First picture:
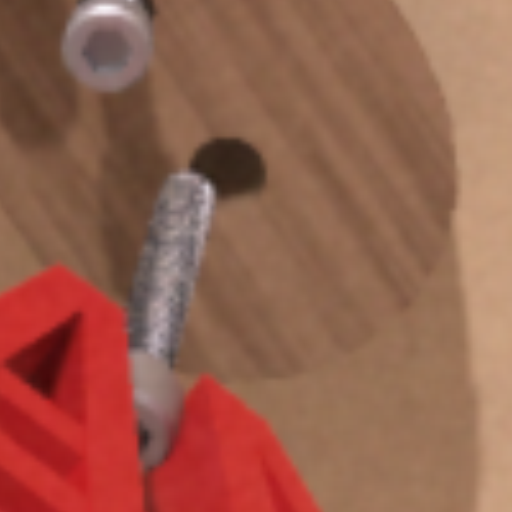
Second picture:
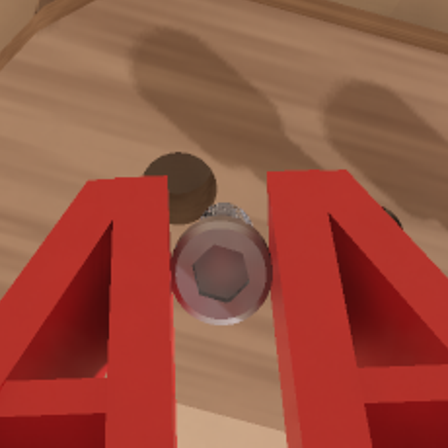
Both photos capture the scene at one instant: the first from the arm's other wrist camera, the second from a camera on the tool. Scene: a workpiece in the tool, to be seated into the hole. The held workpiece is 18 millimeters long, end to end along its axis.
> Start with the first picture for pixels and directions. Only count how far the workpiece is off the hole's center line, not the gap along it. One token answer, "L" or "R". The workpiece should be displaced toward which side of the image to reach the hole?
R
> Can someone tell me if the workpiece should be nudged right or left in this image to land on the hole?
It should be nudged right.
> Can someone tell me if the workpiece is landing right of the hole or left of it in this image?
It's landing left of it.
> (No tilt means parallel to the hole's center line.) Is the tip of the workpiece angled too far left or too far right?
Too far right
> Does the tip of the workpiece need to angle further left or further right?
Further left
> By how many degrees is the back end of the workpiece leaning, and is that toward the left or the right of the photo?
7.5°, toward the left.
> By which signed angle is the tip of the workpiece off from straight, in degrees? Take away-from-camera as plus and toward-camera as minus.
-13.6°
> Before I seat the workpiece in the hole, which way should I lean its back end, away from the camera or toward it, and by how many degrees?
Toward the camera, by 13.6 degrees.
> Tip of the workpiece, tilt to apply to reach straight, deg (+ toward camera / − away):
-13.6°
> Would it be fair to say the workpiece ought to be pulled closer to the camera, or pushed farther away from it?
pushed
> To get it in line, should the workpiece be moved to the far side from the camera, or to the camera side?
To the far side from the camera, 1.3 mm.
